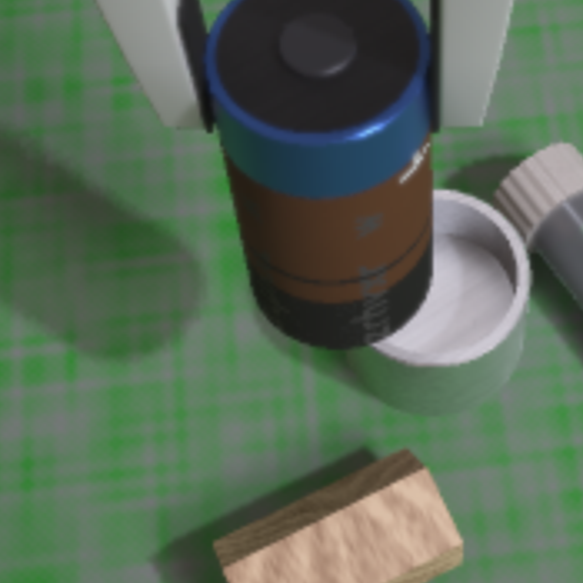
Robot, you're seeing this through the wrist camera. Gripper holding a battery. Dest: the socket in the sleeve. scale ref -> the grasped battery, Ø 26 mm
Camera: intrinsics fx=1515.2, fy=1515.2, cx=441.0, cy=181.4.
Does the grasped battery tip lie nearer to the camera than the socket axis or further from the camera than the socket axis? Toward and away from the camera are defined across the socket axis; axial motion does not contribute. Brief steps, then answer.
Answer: Tip at (341, 268), socket at (432, 274)
Gap along the axis ≈ 32.2 mm
Pushed straight in, it lands at (353, 353)
Its miss has a component of 73.3 px nearer to the camera
Scale that way ≈ 5.67 px/mm
Offset = 73.3 / 5.67 = 12.9 mm
Answer: Nearer
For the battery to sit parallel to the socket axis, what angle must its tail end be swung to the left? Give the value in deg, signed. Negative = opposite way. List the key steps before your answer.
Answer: Tip at (341, 268)
50 mm back along its center line: (317, 49)
If it were straight, that would be at (315, 81)
The difference has a component of 3.1 px to the right
At about 8.84 px/mm, that's 3.1 / 8.84 = 0.4 mm
Its tail end leans asin(0.4 / 50) = 0° that way
Answer: 0
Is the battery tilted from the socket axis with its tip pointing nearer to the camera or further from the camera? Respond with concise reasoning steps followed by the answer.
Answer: Tip at (341, 268)
50 mm back along its center line: (317, 49)
If it were straight, that would be at (315, 81)
The difference has a component of 33.4 px further from the camera
At about 7.44 px/mm, that's 33.4 / 7.44 = 4.5 mm
Its tail end leans asin(4.5 / 50) = 5° that way, so its tip points nearer to the camera
Answer: Nearer
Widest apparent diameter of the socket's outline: 170 px
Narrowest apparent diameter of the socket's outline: 154 px
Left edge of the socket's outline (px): (347, 280)
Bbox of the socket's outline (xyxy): [347, 198, 518, 353]
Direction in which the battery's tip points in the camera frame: [0.00, 0.55, 0.84]
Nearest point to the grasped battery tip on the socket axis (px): (431, 181)
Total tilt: 5°
